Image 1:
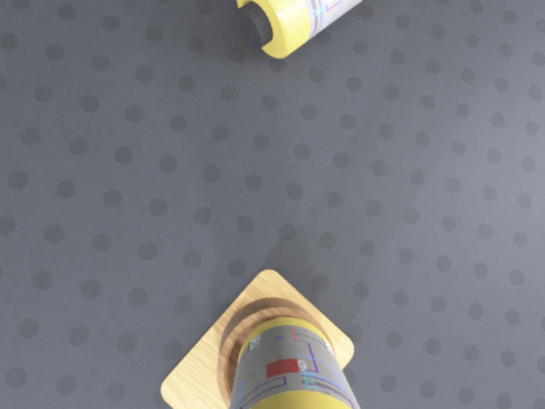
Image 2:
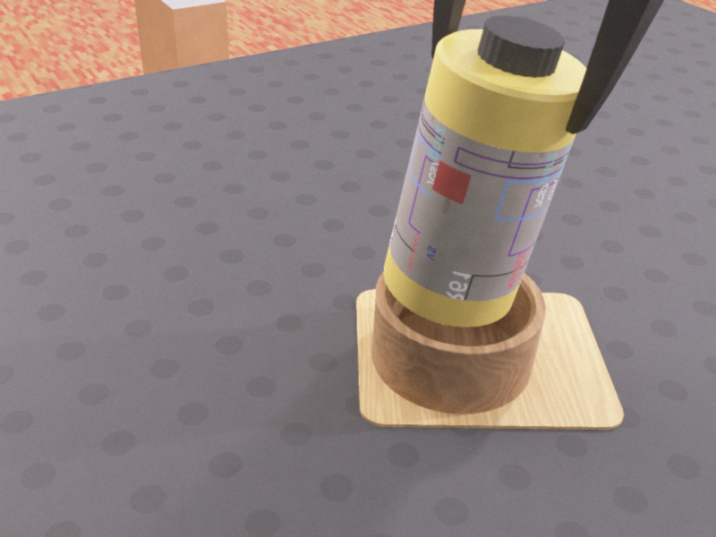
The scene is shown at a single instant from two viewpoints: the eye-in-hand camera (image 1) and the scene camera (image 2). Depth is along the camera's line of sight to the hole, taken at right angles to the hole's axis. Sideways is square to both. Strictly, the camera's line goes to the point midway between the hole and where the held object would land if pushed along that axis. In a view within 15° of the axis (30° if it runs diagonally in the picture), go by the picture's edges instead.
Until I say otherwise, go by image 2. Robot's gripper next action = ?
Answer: Swing the held object's back end 7 degrees left, pivoting on its leading end. Move the held object 7 mm right and 2 mm away from the camera. Then slide it straight in.
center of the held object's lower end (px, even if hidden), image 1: [286, 364]
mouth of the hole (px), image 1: [278, 369]
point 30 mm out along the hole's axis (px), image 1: [285, 388]
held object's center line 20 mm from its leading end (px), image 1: [288, 379]
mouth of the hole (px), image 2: [460, 296]
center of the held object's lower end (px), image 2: [447, 285]
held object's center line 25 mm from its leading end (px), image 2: [459, 245]
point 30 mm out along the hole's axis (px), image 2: [467, 247]
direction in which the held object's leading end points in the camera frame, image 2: [-0.17, 0.78, 0.60]
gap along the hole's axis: 7 mm
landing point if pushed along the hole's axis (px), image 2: [445, 296]
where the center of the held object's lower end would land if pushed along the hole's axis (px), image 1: [284, 360]

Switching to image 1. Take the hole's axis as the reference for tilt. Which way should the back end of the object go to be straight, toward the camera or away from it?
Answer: Toward the camera, by 2°.

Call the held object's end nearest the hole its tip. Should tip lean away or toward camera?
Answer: away

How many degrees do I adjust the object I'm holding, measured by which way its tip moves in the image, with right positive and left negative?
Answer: -7°
